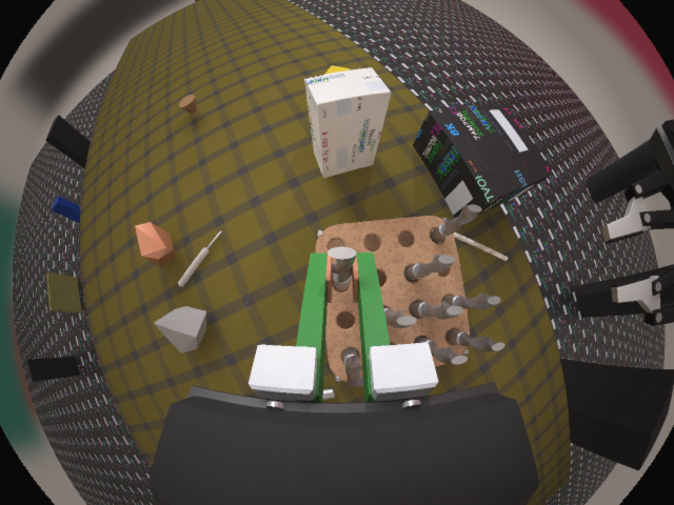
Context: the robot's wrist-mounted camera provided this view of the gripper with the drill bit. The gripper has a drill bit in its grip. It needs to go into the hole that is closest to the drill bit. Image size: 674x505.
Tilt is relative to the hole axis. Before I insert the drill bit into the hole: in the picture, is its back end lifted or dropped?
Lifted
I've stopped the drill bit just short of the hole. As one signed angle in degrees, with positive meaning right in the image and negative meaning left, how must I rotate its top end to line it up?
2°
